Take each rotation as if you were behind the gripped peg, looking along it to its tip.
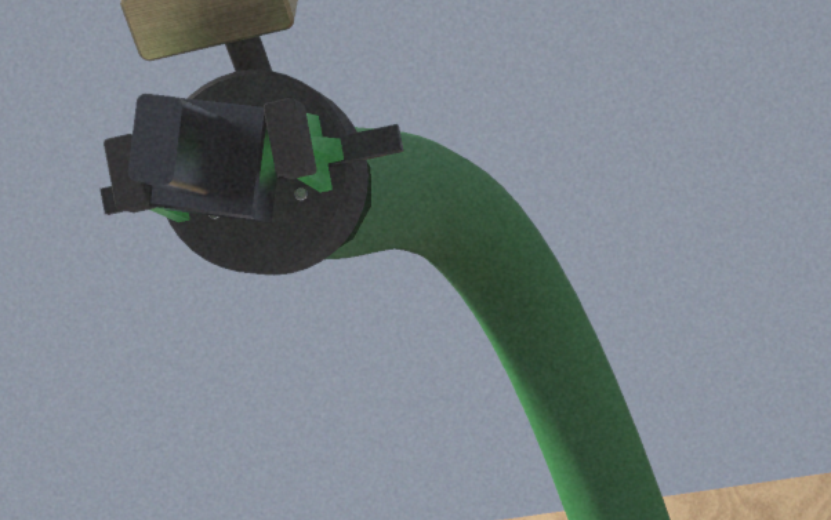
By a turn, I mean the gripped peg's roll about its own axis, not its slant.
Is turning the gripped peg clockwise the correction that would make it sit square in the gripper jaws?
yes
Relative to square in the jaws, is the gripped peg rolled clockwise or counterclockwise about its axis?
counterclockwise
